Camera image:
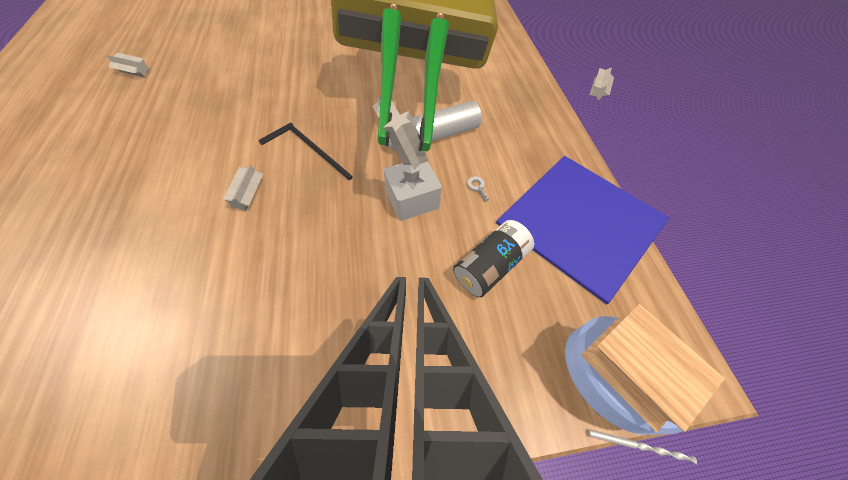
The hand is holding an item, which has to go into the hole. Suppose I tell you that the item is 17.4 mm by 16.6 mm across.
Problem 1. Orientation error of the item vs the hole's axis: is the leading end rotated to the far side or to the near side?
Near side

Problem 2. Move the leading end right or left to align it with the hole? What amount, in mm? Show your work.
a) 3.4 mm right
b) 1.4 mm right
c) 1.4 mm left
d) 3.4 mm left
Leading end at x=417, y=160, hole at x=412, y=178
Gap along the axis ≈ 22.8 mm
Pushed straight in, it lands at x=417, y=183
Its miss has a component of 4.8 px right
Scale that way ≈ 1.42 px/mm
Offset = 4.8 / 1.42 = 3.4 mm
Answer: d

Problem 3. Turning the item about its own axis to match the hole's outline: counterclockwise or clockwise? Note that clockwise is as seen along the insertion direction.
Counterclockwise

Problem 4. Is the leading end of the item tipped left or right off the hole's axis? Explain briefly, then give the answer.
Leading end at x=417, y=160
30 mm back along its center line: x=398, y=122
If it were straight, that would be at x=416, y=121
The difference has a component of 18.3 px left
At about 1.76 px/mm, that's 18.3 / 1.76 = 10.4 mm
Its upper end leans asin(10.4 / 30) = 20° that way, so its leading end points right
Answer: Right

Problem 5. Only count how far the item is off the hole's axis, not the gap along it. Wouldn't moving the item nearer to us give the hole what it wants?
No

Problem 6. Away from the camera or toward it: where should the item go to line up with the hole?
Away from it

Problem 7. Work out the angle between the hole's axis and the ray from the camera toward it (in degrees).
42

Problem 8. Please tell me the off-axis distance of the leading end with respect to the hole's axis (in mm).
6.5
